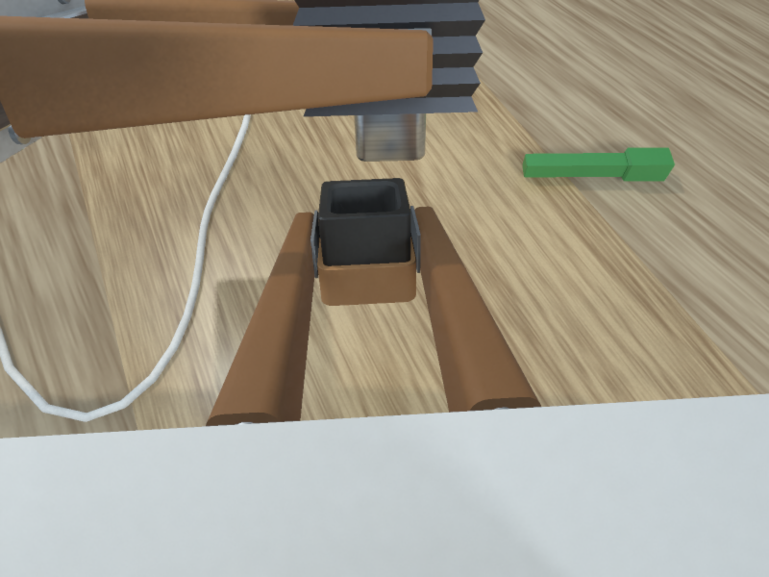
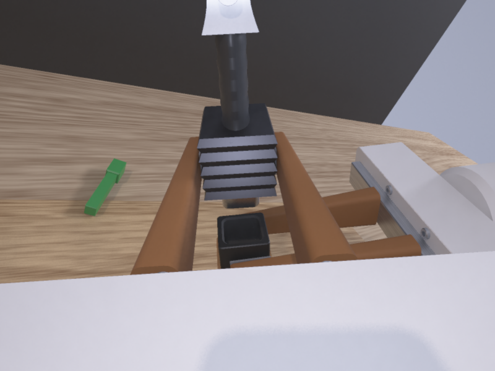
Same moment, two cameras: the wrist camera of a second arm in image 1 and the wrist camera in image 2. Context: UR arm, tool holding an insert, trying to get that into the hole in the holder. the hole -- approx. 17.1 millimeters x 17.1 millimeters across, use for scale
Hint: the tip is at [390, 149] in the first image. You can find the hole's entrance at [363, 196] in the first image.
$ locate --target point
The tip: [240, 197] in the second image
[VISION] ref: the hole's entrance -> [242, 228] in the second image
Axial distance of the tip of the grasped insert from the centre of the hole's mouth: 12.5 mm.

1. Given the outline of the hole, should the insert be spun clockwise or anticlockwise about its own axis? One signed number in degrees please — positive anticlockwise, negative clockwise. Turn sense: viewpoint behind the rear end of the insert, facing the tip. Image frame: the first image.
3
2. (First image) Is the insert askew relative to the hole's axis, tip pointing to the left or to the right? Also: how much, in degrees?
0°
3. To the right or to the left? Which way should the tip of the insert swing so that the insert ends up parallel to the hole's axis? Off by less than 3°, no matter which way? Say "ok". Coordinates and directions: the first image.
ok
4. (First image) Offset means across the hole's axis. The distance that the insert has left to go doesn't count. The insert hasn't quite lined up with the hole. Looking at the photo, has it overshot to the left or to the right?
It has overshot to the right.
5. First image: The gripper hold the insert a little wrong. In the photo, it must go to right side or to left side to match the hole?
Left side
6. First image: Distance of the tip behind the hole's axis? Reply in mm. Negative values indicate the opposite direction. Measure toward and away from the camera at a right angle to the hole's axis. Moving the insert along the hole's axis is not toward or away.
-0.3
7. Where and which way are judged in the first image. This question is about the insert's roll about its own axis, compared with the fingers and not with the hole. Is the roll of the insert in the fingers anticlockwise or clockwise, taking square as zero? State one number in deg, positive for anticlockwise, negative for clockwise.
0
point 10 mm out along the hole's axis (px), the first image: [361, 159]
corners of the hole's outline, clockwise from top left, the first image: [331, 184], [394, 181], [399, 209], [329, 212]
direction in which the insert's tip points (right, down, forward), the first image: [0.03, 0.82, 0.57]
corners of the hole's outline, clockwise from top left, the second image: [222, 219], [258, 215], [263, 239], [224, 243]
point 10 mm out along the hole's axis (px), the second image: [241, 211]
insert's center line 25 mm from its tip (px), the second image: [237, 149]
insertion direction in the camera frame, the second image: [0.04, 0.84, 0.55]
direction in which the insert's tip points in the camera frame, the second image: [0.04, 0.84, 0.55]
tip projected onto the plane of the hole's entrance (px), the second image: [241, 219]
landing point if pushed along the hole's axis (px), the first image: [391, 196]
